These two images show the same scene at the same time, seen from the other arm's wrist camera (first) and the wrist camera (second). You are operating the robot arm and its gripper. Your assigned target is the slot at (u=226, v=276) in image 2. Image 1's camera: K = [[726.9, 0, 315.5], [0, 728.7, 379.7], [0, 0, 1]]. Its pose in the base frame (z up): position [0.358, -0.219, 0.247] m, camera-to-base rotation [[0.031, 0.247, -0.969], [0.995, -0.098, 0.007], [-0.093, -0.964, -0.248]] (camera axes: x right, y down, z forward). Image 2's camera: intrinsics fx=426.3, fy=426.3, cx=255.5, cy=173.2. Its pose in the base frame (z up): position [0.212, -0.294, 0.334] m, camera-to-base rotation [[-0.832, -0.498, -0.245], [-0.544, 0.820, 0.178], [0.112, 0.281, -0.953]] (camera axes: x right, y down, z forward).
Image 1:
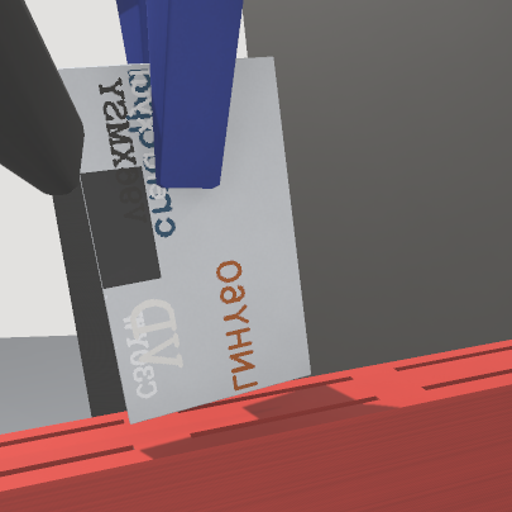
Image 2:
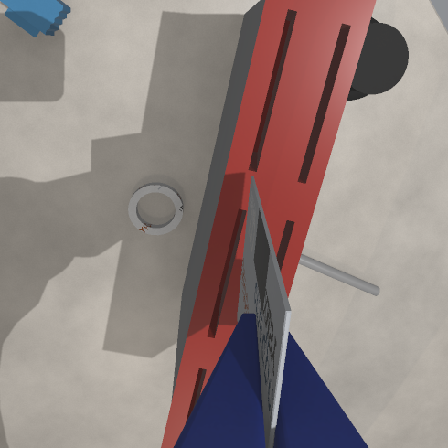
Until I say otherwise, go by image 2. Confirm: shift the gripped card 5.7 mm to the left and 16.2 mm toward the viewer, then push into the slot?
No. That move goes the wrong way. Tilt the gripped card's back end 5° to the left, pivoting on its tip. Twist it 8° clockwise, as seen from its back end. Shift the gripped card 5.7 mm to the left and 16.2 mm away from the viewer. Then push it straight in.
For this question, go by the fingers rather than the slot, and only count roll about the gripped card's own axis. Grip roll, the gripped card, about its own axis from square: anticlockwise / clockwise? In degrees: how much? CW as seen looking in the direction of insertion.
3° clockwise
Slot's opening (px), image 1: (288, 415)
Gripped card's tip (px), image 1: (225, 398)
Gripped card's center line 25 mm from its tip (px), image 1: (211, 309)
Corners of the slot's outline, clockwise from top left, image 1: (189, 433), (375, 396), (380, 399), (192, 438)
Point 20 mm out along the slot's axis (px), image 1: (284, 348)
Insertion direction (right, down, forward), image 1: [0.05, 0.93, 0.36]
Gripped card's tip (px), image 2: (245, 248)
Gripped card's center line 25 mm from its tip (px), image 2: (248, 281)
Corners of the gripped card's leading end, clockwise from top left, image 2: (250, 179), (253, 179), (239, 311), (237, 311)
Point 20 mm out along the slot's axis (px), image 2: (221, 304)
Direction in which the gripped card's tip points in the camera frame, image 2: [-0.07, -0.23, 0.97]
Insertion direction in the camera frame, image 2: [0.01, -0.25, 0.97]
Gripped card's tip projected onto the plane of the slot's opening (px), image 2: (245, 239)
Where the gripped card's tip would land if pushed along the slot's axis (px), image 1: (228, 422)
